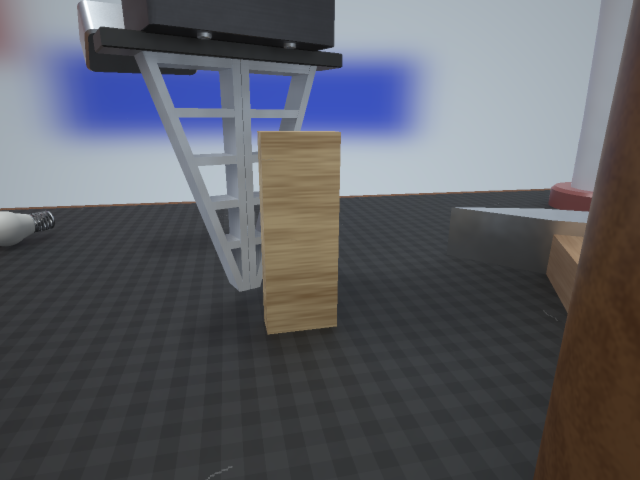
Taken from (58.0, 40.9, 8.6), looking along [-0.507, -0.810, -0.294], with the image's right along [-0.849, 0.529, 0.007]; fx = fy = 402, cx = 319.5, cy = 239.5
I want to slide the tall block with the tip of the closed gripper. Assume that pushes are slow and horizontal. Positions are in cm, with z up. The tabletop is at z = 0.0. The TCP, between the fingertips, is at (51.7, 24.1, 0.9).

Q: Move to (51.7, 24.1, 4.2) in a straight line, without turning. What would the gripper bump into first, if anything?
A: Nothing

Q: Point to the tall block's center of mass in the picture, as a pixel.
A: (299, 234)
